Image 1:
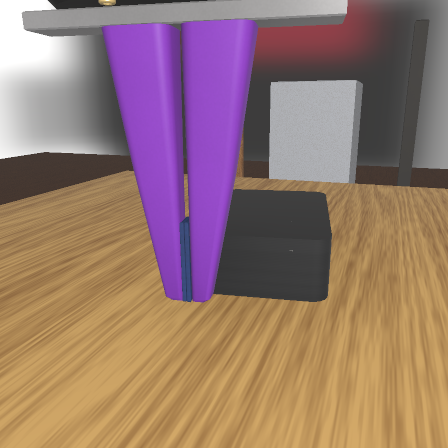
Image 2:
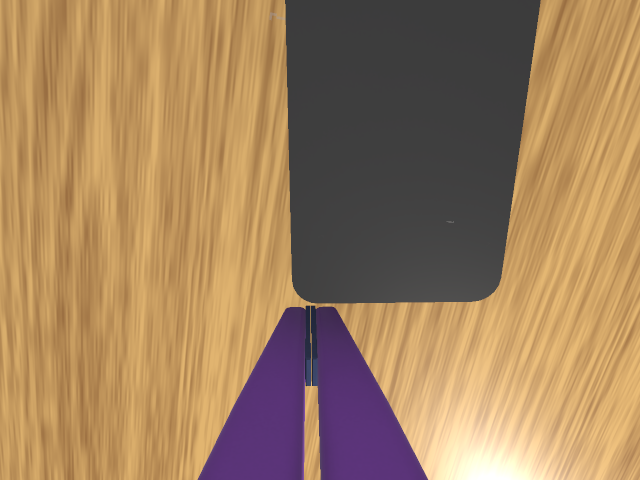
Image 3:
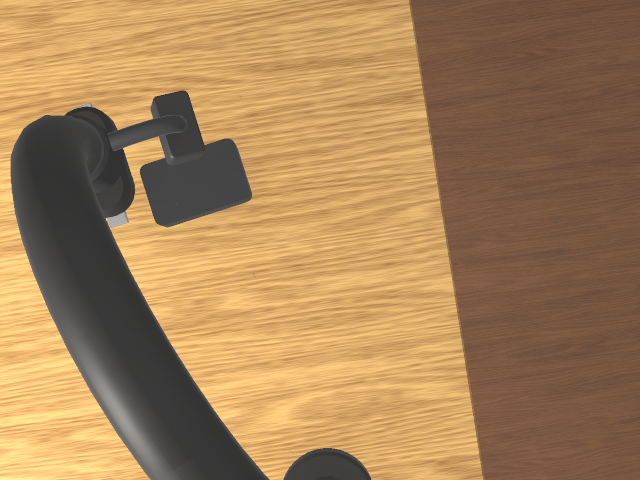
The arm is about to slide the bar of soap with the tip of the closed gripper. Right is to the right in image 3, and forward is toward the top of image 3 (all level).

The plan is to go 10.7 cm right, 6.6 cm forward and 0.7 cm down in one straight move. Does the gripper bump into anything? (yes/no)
yes
